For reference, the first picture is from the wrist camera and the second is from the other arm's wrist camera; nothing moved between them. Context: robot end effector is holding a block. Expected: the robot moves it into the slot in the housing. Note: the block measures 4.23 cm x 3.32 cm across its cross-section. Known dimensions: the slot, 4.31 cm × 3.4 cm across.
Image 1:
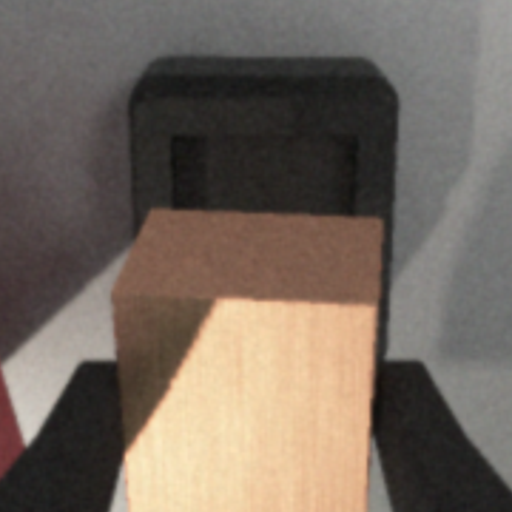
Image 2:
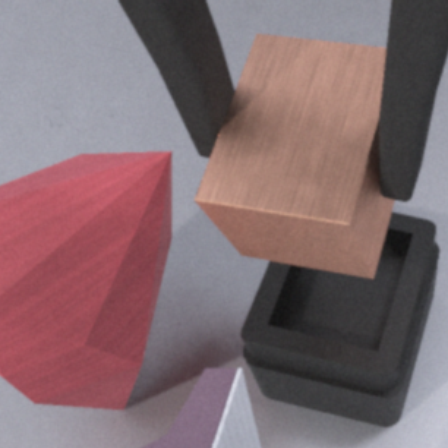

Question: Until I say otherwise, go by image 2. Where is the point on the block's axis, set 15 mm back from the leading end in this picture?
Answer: (314, 154)

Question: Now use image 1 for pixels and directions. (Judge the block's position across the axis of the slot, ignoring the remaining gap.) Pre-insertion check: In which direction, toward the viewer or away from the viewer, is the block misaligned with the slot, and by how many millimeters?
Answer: Away from the viewer, 1.6 mm

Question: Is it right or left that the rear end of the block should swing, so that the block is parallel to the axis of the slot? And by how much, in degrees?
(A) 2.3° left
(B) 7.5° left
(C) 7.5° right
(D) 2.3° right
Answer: C

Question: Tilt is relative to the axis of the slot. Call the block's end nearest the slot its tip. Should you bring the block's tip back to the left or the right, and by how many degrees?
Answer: The left, 7.5°

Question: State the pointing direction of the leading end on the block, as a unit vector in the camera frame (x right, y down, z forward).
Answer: [0.12, -0.49, 0.86]

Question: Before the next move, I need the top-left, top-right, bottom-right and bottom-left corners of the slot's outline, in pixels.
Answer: (170, 134), (358, 135), (350, 356), (175, 356)

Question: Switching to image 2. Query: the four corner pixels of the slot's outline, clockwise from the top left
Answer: (311, 210), (413, 233), (378, 351), (267, 324)

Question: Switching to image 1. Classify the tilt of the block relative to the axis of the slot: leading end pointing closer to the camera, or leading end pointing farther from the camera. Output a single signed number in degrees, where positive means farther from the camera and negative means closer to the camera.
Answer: -8.8

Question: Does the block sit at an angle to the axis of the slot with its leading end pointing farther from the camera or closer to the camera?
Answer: Closer

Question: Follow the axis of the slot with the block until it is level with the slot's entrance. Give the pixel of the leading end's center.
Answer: (263, 258)

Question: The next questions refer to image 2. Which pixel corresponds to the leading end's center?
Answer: (330, 190)

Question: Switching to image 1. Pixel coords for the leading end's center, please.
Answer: (266, 341)

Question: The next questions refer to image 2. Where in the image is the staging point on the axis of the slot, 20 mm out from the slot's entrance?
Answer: (338, 240)

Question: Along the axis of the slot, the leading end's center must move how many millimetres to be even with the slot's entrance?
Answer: 44.0 mm

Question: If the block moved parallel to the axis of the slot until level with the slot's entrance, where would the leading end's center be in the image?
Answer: (341, 281)

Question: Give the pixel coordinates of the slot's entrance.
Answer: (343, 277)

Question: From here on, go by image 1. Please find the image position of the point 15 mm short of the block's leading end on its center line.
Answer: (254, 394)

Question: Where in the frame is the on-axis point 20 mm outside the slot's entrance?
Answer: (264, 282)

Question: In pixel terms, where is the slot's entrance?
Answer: (263, 249)
